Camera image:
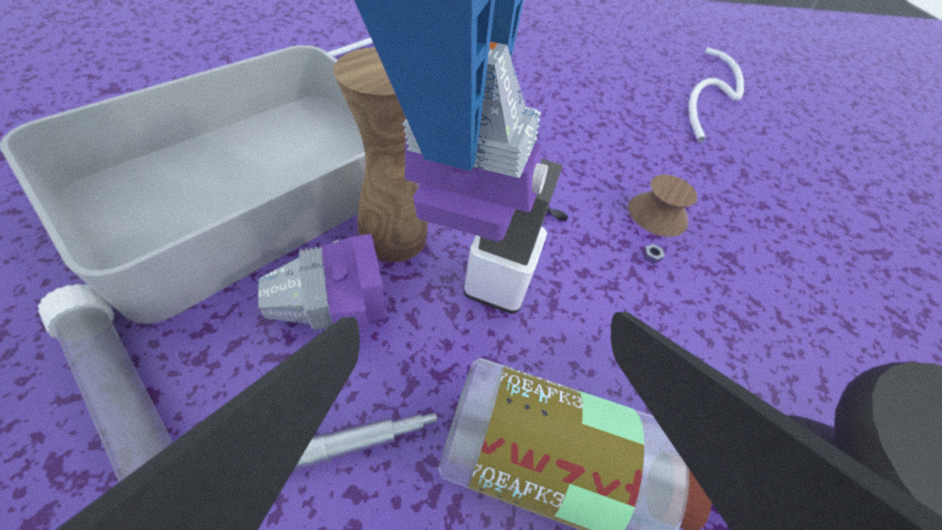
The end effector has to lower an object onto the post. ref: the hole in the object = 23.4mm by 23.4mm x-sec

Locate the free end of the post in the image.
[527, 173]

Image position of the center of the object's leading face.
[473, 197]

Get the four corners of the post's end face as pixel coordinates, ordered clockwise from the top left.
[507, 147], [563, 165], [549, 202], [489, 182]

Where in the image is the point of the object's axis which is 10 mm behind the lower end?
[472, 176]

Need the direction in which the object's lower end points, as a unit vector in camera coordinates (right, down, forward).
[0.01, 0.55, 0.83]

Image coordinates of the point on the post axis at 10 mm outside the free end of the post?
[533, 151]

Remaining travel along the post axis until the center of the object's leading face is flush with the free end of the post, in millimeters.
3.0 mm

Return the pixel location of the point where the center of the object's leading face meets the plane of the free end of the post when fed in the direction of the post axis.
[472, 204]

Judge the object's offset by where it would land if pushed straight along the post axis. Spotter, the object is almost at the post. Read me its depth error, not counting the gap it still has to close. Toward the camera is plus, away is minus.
+22.0 mm

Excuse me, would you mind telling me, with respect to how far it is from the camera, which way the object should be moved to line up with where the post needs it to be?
Farther from the camera

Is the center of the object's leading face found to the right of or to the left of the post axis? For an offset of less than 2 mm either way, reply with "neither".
left

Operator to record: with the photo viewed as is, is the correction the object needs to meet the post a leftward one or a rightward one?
Rightward

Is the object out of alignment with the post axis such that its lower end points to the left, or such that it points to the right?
right

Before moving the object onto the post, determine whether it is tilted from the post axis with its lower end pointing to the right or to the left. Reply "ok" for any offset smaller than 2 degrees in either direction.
right

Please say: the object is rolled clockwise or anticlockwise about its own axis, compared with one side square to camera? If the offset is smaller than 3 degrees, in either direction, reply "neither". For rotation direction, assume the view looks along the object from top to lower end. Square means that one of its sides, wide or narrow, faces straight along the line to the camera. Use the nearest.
clockwise

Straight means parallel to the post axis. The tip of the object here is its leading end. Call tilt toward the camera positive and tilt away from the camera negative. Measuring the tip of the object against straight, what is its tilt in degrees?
-4.8°
